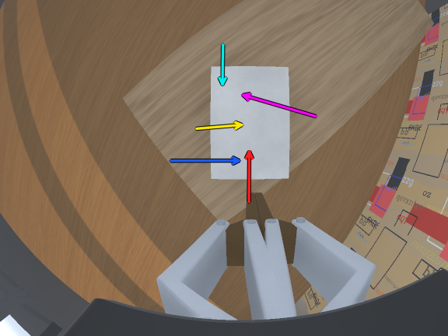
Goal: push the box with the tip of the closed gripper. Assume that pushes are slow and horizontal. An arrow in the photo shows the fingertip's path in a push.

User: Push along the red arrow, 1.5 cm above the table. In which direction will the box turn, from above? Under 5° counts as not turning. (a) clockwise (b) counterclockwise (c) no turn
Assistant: c
